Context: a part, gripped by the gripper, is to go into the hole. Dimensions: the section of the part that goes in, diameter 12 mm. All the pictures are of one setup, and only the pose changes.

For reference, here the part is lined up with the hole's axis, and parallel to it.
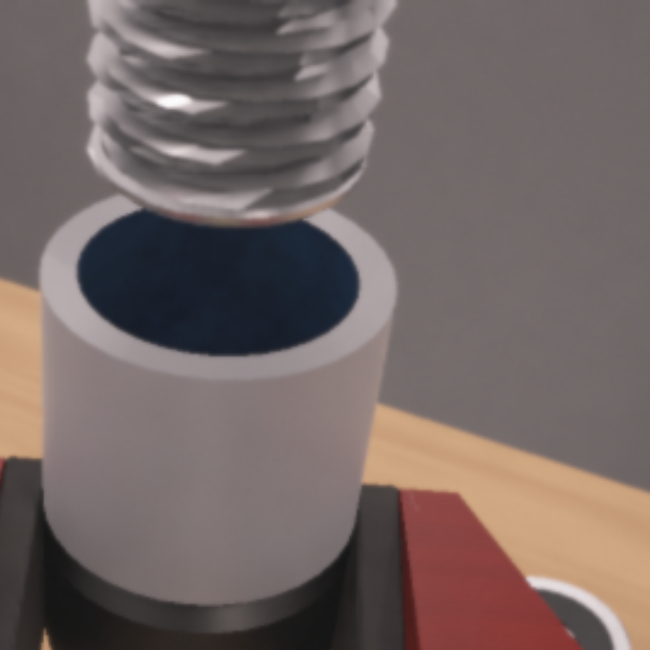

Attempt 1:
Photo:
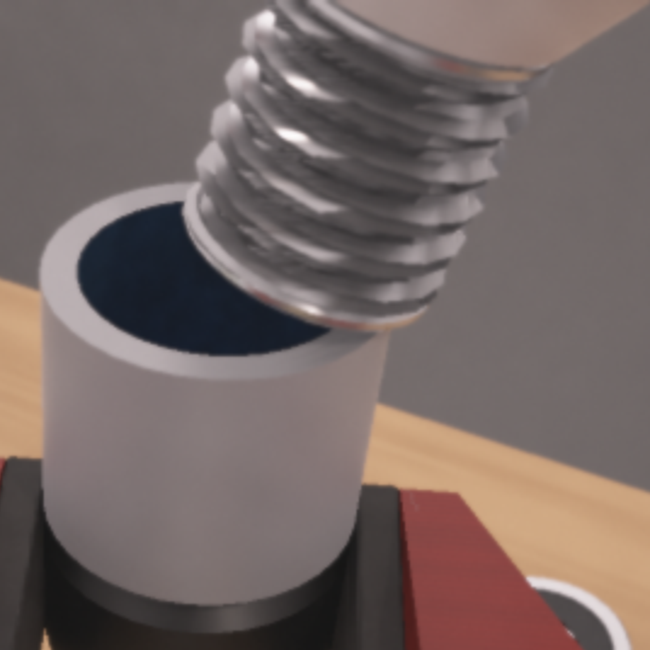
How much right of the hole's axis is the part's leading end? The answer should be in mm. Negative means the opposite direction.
+3.8
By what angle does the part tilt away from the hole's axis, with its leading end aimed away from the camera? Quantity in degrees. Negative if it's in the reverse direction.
-3
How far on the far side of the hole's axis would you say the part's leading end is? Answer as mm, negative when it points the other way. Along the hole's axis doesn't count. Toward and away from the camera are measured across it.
-0.6

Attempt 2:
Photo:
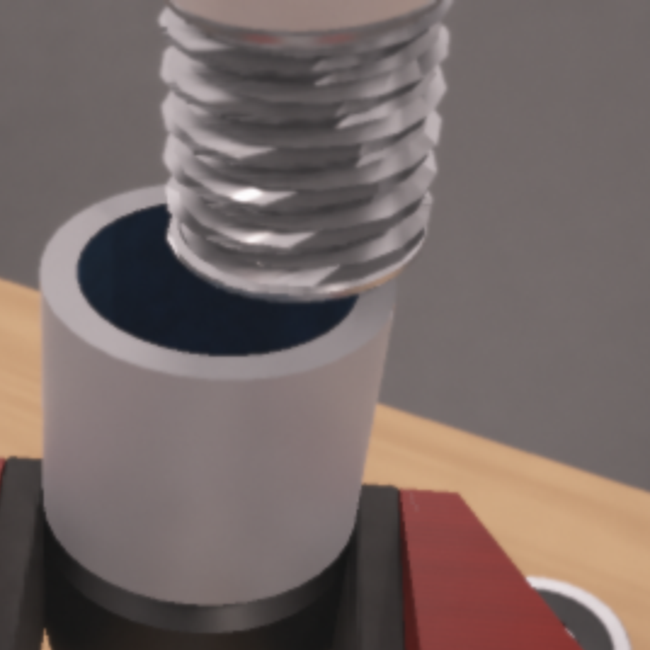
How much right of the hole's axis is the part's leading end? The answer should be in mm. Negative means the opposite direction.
+3.4
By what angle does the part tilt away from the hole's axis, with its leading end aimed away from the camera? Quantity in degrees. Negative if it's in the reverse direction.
0
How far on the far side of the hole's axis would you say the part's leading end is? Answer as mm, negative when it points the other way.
+2.6

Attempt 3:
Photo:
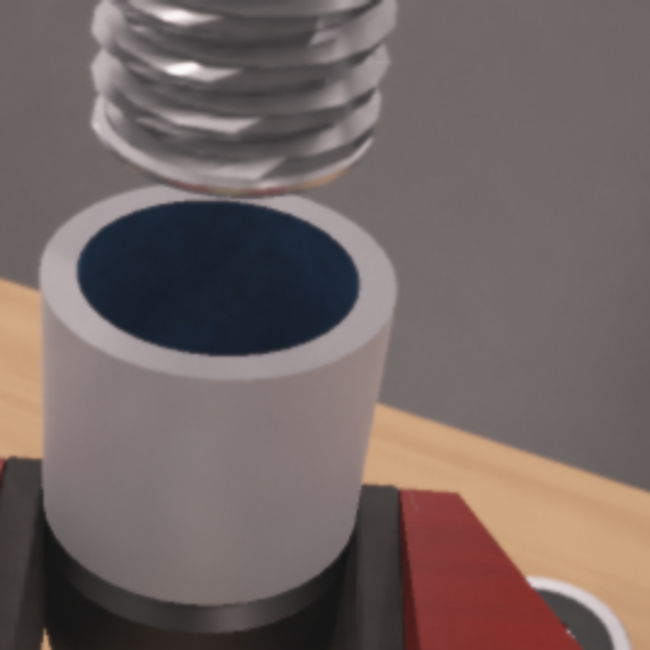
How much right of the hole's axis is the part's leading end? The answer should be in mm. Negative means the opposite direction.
+0.1
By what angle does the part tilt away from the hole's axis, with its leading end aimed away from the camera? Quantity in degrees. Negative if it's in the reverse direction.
0
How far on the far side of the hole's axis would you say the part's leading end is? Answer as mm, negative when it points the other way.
-0.1

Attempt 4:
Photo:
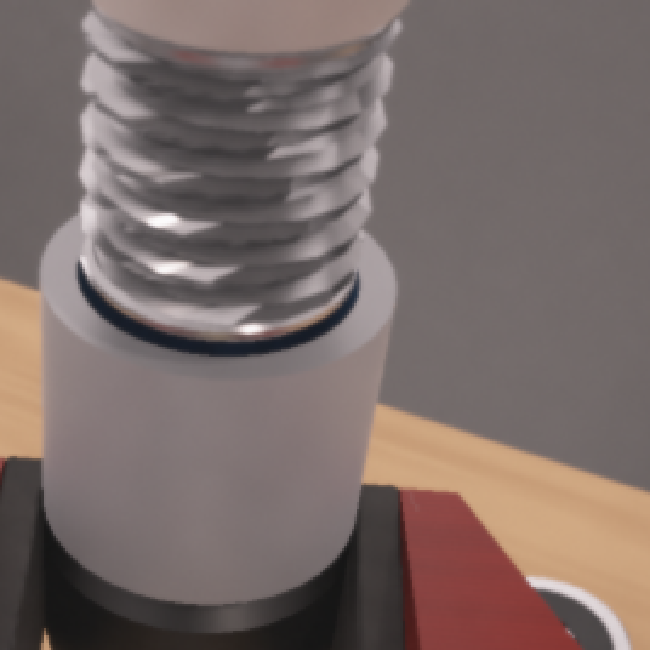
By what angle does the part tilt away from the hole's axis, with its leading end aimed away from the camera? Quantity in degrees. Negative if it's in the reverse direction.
0
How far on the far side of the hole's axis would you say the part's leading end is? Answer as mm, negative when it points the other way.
-3.0

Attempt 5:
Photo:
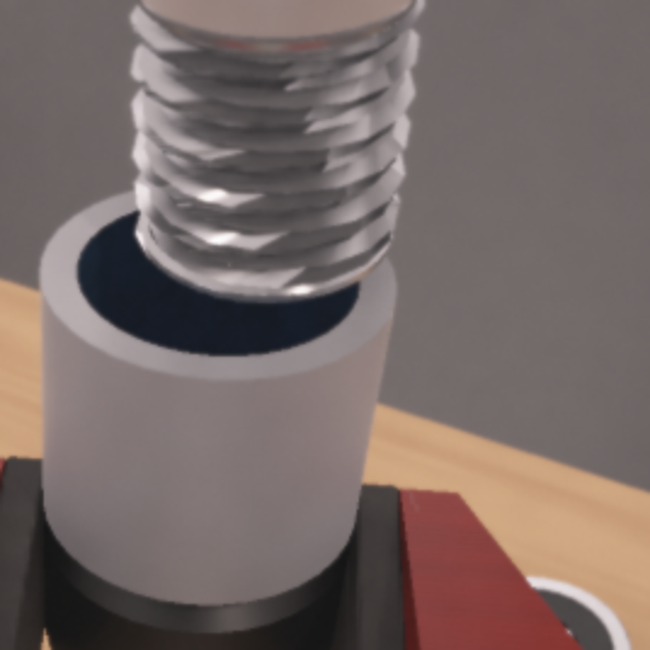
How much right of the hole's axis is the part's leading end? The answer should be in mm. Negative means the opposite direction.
+2.0
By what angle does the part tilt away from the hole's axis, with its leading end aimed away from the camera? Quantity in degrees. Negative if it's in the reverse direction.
+1
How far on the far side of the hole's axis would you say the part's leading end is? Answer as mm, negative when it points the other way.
+2.7
